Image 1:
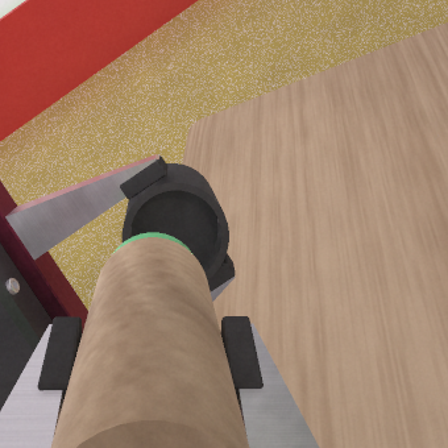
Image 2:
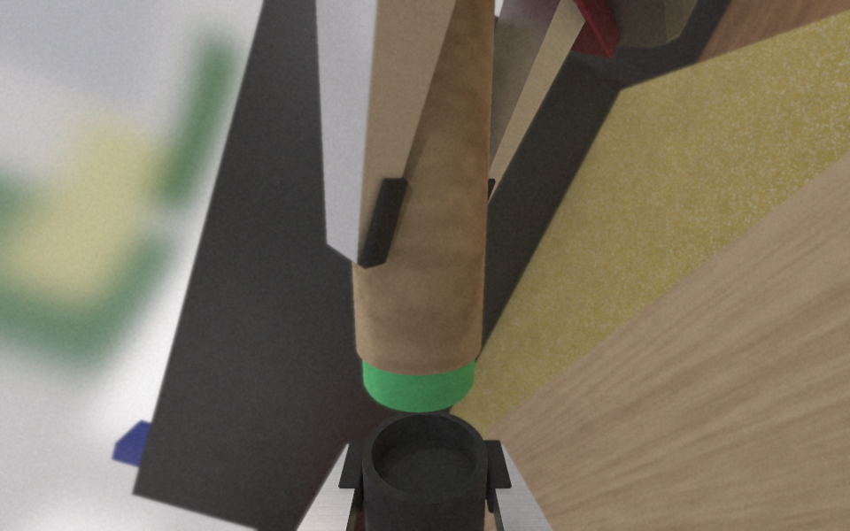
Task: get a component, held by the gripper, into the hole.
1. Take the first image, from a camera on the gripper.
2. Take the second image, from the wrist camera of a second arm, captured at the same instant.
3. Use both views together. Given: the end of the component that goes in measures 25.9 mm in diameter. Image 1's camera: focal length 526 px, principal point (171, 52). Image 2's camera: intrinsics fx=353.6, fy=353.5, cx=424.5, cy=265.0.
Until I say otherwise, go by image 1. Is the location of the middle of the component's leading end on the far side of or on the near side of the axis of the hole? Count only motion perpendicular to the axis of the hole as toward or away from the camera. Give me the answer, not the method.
Far side
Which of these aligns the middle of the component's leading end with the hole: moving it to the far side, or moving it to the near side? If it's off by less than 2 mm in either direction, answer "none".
Near side
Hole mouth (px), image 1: (175, 236)
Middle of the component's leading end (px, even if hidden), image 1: (152, 279)
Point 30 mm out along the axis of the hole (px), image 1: (180, 272)
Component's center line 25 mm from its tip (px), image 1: (151, 324)
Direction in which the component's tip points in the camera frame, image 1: [-0.03, 0.04, 1.00]
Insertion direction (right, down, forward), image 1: [-0.03, 0.04, 1.00]
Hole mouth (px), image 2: (425, 448)
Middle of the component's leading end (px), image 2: (419, 379)
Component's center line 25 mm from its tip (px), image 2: (418, 277)
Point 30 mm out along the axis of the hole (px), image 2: (425, 349)
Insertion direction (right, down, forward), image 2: [0.00, 0.97, 0.24]
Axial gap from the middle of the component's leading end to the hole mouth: 26.3 mm
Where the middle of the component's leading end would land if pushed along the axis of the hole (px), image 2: (419, 471)
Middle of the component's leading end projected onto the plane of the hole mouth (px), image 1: (152, 247)
